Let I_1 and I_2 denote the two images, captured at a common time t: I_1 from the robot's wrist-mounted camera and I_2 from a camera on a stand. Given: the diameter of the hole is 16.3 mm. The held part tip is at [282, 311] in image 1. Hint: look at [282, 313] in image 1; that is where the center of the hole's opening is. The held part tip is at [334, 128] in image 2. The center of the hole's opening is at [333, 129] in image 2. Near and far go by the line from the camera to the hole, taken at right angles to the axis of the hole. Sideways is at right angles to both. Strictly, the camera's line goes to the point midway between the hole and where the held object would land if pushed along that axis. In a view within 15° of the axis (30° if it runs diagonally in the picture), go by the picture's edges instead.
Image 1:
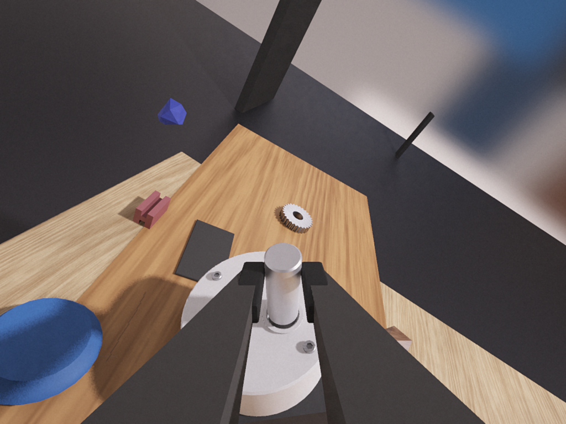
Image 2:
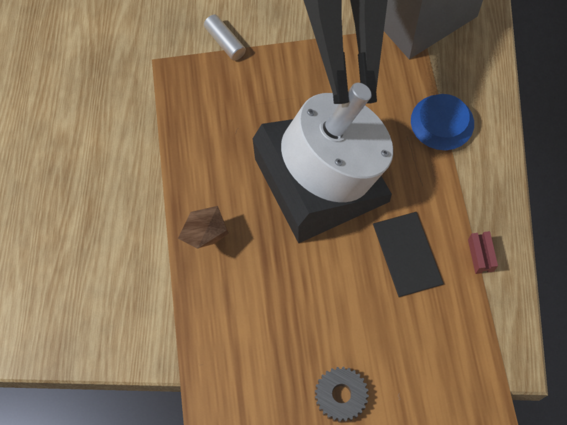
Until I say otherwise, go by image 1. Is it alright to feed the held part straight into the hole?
Yes. It's lined up and straight, so push it straight in.
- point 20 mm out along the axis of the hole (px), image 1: [282, 291]
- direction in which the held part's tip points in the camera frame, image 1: [0.00, 0.74, 0.67]
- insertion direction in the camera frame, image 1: [0.00, 0.74, 0.67]
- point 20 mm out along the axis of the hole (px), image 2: [345, 113]
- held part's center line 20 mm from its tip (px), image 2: [346, 111]
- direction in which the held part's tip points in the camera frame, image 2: [-0.40, 0.52, 0.75]
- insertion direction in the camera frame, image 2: [-0.40, 0.52, 0.75]
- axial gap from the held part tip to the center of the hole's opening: 2.0 mm
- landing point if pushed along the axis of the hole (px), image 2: [333, 129]
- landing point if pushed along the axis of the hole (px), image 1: [282, 313]
